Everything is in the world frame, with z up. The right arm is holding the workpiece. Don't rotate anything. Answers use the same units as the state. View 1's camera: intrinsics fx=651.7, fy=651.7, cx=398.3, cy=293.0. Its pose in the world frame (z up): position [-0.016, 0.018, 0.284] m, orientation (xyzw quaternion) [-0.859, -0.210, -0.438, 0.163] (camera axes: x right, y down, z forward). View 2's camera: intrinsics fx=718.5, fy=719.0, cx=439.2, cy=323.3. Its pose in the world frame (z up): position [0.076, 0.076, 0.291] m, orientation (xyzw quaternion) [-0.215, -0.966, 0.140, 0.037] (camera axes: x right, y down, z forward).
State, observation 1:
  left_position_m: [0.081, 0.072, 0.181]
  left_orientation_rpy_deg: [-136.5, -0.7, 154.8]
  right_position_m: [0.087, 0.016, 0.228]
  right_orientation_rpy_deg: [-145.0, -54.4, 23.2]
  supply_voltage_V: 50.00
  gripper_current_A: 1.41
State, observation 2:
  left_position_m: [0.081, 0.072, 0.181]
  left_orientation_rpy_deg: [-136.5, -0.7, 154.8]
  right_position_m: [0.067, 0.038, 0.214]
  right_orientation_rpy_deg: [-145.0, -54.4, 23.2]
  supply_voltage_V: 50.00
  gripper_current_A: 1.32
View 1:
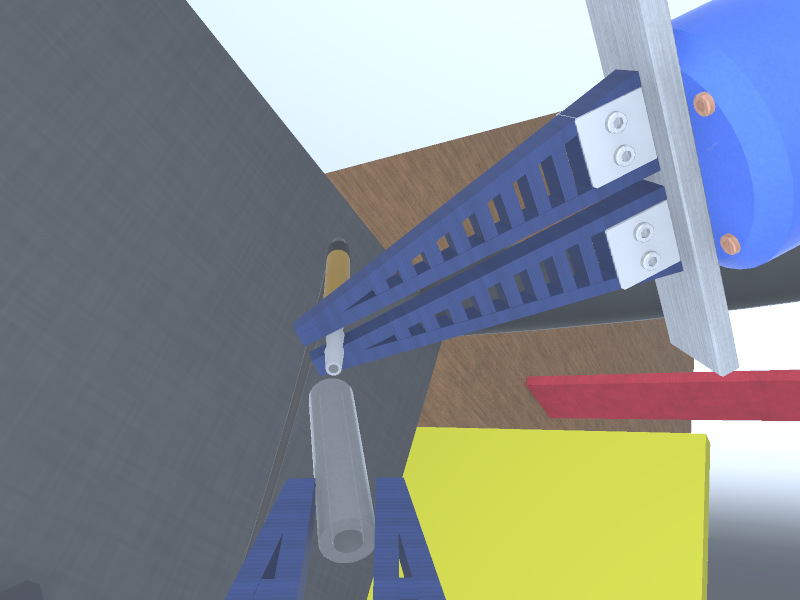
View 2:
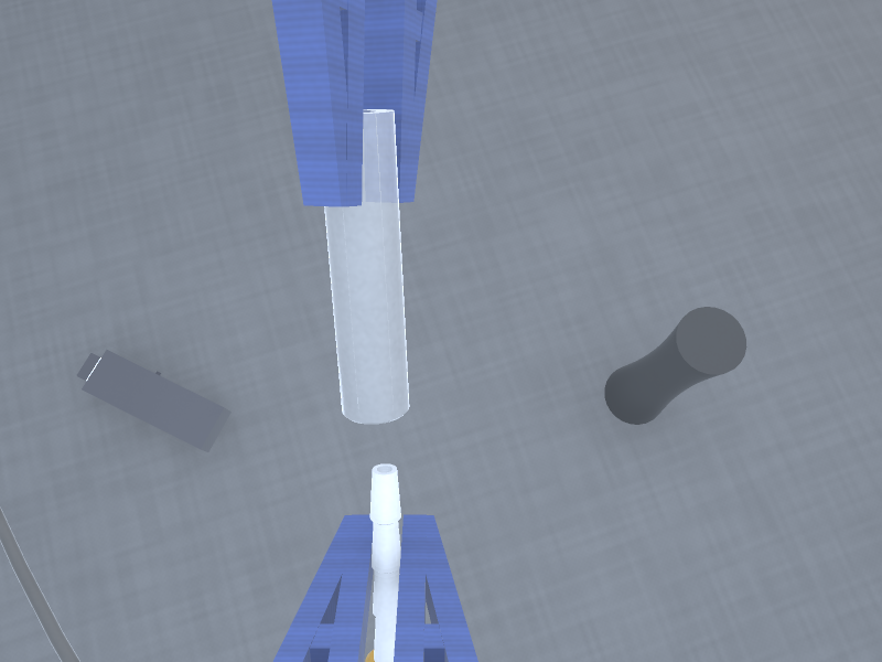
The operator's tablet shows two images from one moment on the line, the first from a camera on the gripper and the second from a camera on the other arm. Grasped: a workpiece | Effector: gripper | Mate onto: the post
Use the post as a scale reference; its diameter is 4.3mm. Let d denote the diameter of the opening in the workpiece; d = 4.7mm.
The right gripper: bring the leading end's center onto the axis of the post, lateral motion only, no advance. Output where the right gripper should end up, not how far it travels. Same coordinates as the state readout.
[0.066, 0.039, 0.215]

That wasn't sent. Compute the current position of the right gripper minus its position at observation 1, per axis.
[-0.020, 0.022, -0.014]

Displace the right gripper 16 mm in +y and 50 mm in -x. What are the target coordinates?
[0.017, 0.054, 0.214]

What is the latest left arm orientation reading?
[-136.5, -0.7, 154.8]
